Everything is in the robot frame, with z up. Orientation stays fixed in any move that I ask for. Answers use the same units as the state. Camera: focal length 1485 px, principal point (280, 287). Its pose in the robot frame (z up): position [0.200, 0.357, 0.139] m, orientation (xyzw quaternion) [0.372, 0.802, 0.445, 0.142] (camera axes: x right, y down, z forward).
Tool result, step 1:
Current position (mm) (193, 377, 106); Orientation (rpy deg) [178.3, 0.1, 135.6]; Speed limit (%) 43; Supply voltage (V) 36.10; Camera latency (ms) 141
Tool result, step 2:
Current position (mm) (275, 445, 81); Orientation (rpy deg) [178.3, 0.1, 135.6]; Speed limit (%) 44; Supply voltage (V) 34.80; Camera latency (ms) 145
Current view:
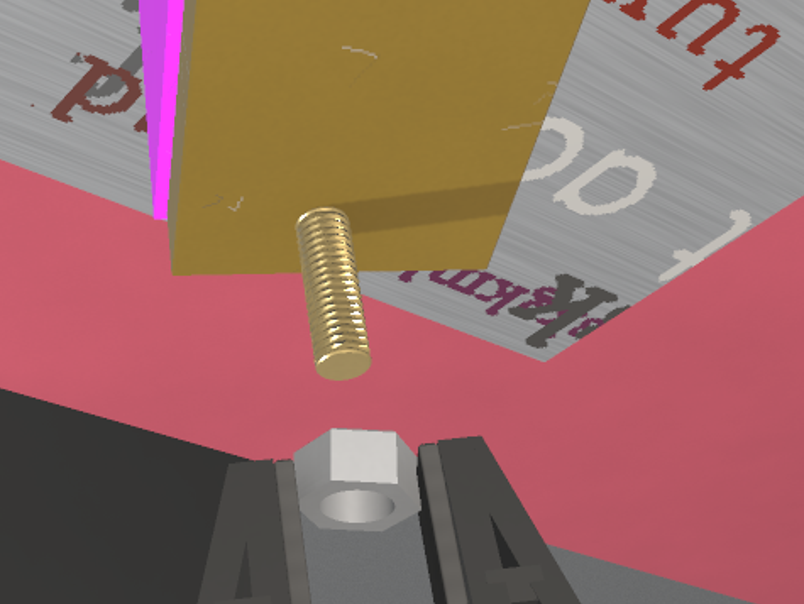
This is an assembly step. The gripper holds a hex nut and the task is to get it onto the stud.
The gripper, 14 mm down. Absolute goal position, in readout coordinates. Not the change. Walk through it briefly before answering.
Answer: Now at (275, 445, 81)
Move by (0, 0, -14)
x: 275 + 0 = 275
y: 445 + 0 = 445
z: 81 - 14 = 67
Final answer: (275, 445, 67)

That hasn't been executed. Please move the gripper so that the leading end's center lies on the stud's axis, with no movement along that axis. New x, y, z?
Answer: (284, 456, 81)
